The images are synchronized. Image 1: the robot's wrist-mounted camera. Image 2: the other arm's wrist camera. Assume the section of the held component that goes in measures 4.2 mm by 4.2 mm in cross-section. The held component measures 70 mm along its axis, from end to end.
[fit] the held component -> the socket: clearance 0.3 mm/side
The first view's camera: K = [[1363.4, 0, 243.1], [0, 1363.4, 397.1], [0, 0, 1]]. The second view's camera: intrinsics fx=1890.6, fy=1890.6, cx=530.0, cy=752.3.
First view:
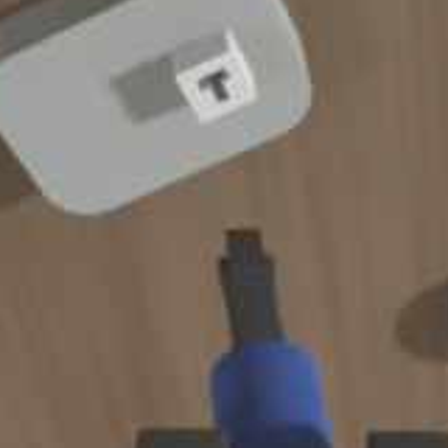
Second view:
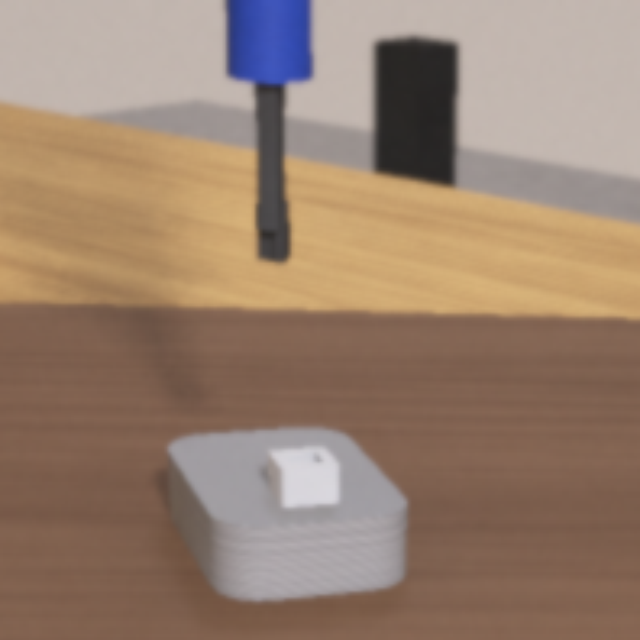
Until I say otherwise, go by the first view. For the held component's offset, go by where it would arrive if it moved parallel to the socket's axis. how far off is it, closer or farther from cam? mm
farther, 4.1 mm
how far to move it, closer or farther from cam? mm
closer, 4.1 mm
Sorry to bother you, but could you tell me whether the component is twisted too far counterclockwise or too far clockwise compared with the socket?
Clockwise
